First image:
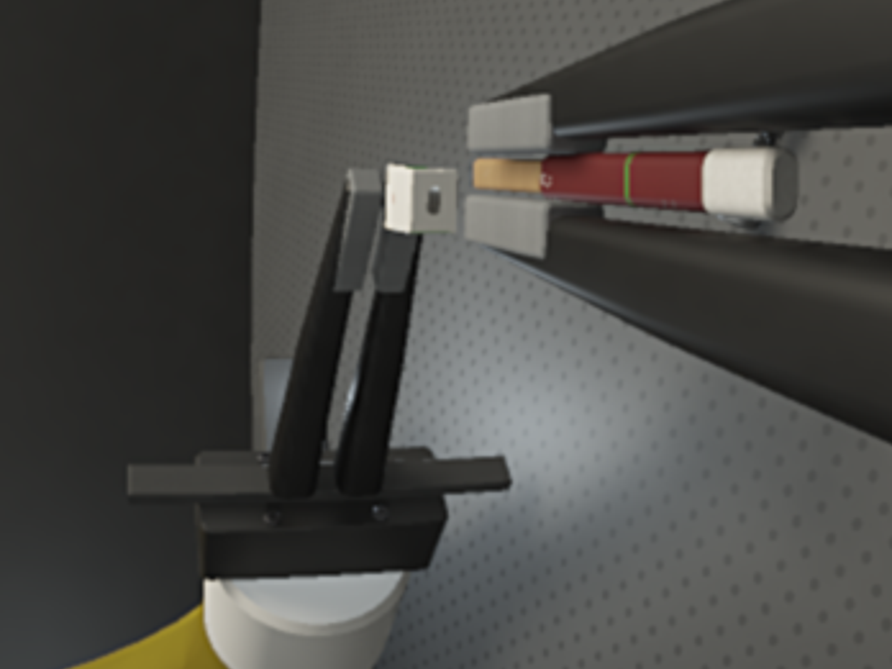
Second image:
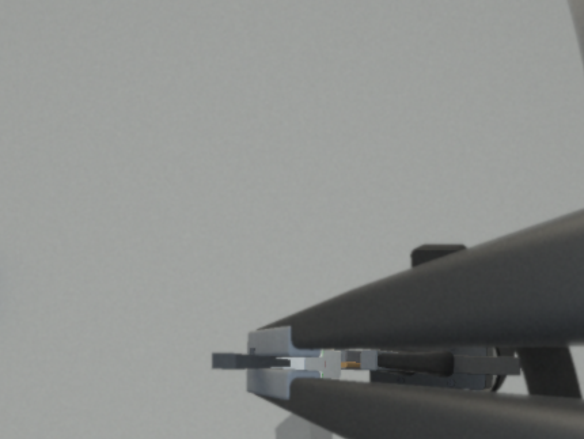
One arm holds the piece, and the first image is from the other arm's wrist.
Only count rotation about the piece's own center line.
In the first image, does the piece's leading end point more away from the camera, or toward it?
Toward
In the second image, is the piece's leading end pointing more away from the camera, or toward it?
Away
